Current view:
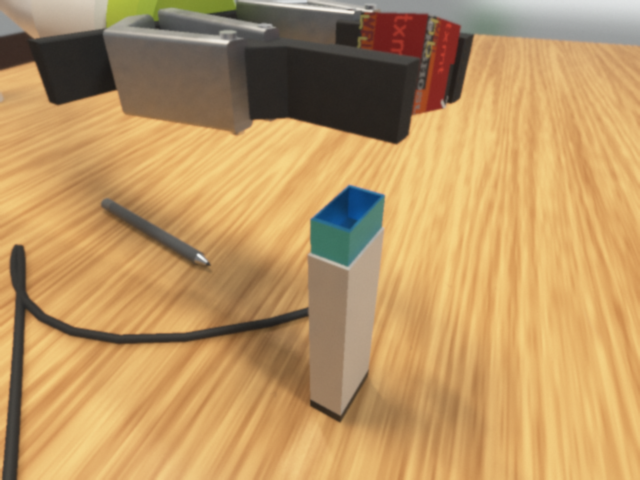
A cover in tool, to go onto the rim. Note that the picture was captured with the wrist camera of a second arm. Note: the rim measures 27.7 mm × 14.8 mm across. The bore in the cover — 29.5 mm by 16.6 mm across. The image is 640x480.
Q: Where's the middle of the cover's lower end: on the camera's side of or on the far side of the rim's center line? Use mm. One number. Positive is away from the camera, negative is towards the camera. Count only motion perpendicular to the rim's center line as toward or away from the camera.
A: 12.3
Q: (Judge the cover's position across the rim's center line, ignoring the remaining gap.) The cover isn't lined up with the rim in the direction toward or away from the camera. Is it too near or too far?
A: Too far
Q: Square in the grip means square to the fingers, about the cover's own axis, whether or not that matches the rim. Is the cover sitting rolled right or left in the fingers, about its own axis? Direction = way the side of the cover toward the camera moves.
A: right
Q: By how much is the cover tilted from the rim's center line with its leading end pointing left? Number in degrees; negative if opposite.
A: 2
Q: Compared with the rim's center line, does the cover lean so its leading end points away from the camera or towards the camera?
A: towards
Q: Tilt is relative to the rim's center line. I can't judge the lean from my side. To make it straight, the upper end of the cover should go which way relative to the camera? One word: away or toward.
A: toward
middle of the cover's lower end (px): (401, 107)
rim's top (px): (349, 206)
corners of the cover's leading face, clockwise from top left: (351, 107), (393, 101), (445, 108), (412, 115)
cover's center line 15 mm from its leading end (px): (408, 57)
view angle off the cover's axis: 84 deg
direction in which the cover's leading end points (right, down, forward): [-0.07, 0.91, 0.41]
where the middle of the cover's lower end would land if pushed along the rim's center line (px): (391, 191)
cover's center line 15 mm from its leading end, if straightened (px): (407, 58)
